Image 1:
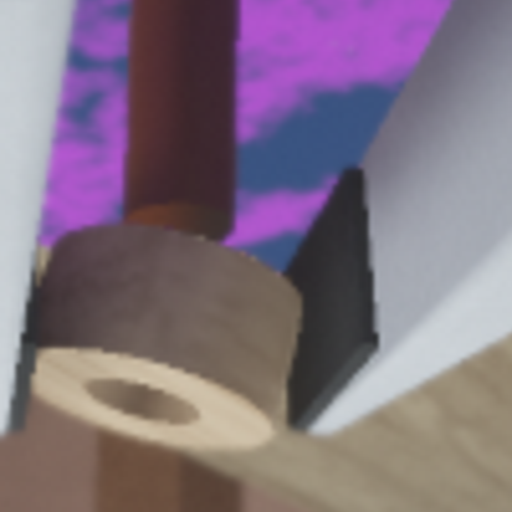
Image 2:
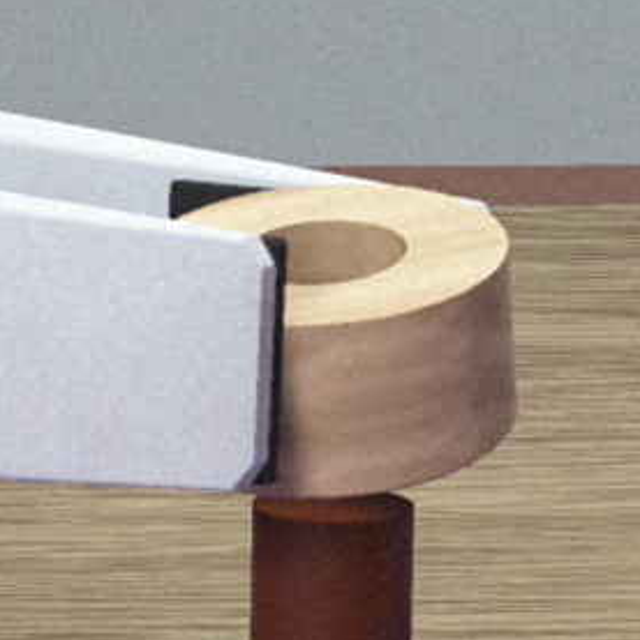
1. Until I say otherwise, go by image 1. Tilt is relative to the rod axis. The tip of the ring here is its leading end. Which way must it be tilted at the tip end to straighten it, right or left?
left
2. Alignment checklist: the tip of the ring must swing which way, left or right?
left
